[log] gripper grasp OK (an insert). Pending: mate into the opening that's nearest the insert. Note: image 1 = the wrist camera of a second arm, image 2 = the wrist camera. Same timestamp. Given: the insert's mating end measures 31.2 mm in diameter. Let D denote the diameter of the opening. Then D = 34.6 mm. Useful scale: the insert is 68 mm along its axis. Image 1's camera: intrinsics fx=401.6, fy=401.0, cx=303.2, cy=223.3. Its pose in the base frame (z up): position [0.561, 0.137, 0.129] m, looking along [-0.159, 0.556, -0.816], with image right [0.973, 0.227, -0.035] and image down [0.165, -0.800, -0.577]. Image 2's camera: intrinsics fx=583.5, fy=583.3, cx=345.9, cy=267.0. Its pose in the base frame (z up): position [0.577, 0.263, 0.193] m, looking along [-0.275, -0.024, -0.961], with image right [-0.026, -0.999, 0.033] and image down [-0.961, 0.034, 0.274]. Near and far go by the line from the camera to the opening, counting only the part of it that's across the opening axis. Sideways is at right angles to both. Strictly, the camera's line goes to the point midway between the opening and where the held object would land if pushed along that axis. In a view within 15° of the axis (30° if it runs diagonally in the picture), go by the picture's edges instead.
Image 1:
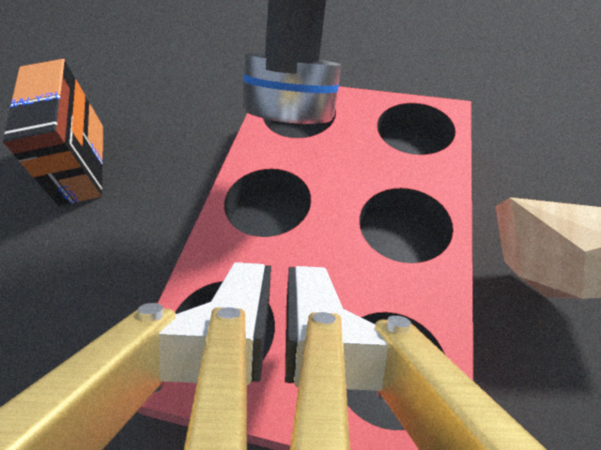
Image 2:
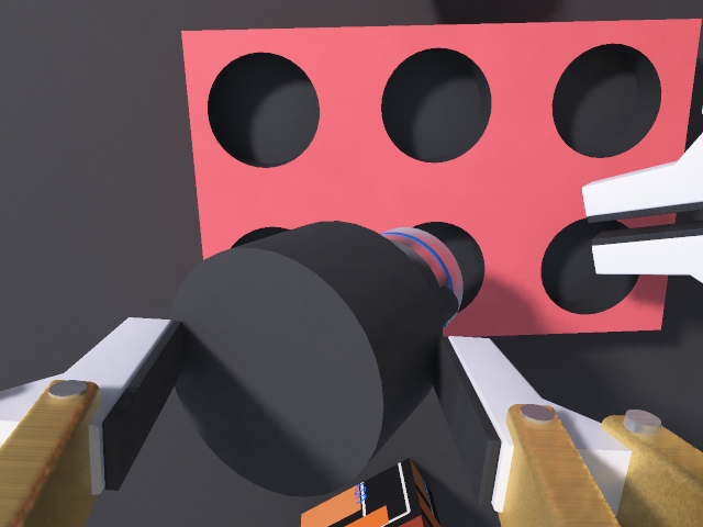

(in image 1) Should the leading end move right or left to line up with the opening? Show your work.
Leading end at (288, 113), opening at (267, 200)
Gap along the axis ≈ 33.8 mm
Pushed straight in, it lands at (294, 179)
Its miss has a component of 28.7 px right
Scale that way ≈ 2.49 px/mm
Offset = 28.7 / 2.49 = 11.5 mm
Final answer: Left
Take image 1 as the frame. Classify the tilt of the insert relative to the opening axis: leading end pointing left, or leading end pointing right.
Left
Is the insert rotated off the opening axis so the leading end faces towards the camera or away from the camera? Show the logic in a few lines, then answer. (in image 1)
If it were straight, the insert would be seen about 51° from end-on
It's seen about 80° from end-on
Its rear end leans 80 - 51 = 29° away from the camera, so its leading end points towards the camera
Final answer: Towards
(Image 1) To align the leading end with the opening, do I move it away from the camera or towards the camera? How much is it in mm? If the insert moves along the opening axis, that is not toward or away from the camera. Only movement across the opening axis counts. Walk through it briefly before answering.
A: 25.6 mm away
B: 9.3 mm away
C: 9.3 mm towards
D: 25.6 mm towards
Image 1: leading end at (288, 113), opening at (267, 200)
Image 2: leading end at (410, 281), opening at (433, 272)
Let g be the gap along the axis, d the offset away from image 1's camera, and s the offset to the right in image 1
s ≈ 11.5 mm
In image 1 it looks 28.0 mm out along the axis: 0.63 g + 0.77 d - 0.04 s = 28.0
In image 2 it looks -6.9 mm across the axis (right is positive): -0.98 d + 0.19 s = -6.9
Solving: g = 33.8 mm, d = 9.3 mm
Final answer: C
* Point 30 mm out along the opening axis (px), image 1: (257, 144)
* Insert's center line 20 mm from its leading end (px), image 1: (294, 50)
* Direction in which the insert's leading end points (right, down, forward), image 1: [-0.11, 0.90, 0.42]
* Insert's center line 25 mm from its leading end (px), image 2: (370, 307)
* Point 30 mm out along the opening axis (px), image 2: (452, 301)
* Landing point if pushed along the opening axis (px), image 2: (396, 251)
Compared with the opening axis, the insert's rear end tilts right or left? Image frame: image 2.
Left
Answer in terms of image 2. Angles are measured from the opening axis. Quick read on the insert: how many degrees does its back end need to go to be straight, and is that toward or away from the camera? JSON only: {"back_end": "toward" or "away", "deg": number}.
{"back_end": "away", "deg": 17}
